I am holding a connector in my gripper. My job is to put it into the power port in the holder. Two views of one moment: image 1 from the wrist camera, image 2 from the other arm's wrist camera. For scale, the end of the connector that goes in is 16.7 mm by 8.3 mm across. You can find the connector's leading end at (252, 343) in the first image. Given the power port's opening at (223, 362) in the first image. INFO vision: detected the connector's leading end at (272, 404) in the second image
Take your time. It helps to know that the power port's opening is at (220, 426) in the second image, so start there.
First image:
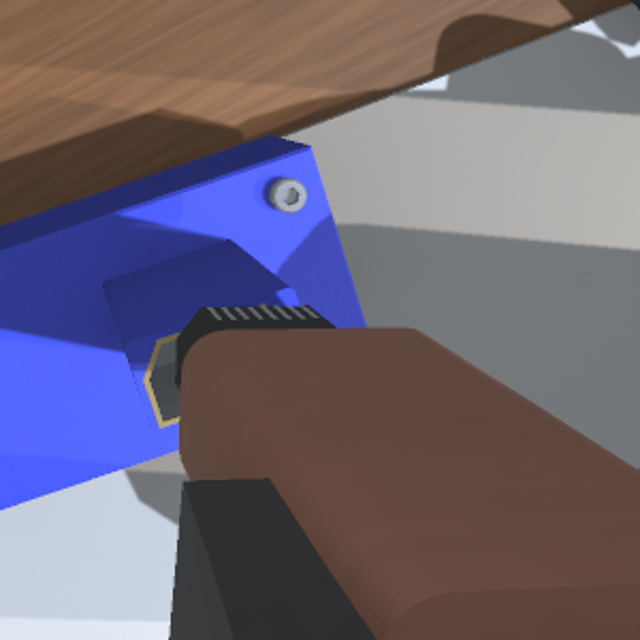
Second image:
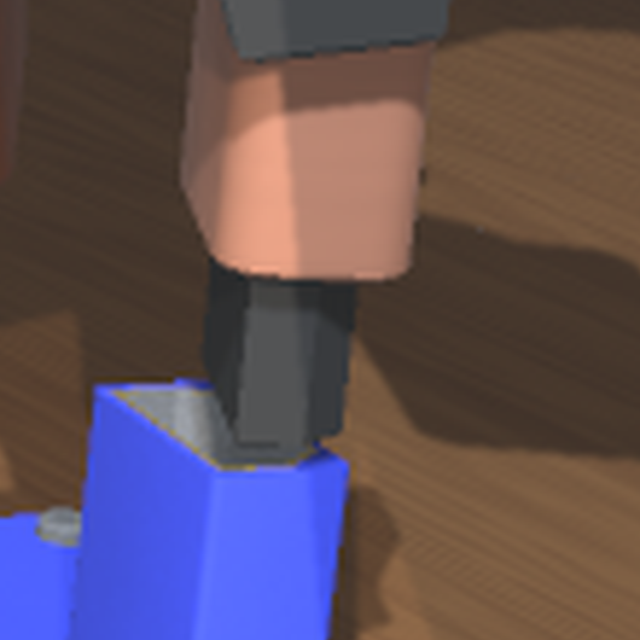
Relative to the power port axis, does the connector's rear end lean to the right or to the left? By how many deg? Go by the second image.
Left, 0.8°
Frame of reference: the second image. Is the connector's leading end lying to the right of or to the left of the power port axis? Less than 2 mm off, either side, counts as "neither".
Right
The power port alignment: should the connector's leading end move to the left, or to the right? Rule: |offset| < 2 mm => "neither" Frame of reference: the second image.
Left
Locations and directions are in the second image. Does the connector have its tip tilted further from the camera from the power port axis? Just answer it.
Yes
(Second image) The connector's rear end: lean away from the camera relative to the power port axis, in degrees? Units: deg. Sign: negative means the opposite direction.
-3.0
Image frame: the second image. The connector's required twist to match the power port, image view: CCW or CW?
CCW
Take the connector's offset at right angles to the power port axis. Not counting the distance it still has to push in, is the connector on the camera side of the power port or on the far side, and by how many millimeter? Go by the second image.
On the camera side, 1.6 mm.
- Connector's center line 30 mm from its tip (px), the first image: (417, 524)
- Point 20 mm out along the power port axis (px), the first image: (289, 458)
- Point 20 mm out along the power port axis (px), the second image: (251, 165)
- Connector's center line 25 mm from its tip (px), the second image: (307, 78)
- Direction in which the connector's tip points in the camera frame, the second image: [-0.10, 0.95, 0.29]
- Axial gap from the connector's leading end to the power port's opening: 2.7 mm
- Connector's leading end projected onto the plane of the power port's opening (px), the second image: (268, 439)
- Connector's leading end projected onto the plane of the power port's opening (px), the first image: (245, 334)
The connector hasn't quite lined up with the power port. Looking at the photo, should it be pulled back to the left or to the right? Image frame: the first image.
It should be pulled back to the left.
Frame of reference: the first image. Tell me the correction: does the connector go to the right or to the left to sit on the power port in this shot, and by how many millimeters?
To the left, 2.3 millimeters
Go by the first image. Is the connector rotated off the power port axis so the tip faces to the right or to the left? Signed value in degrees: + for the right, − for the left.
-2.7
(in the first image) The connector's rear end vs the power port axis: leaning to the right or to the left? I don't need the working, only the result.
Right
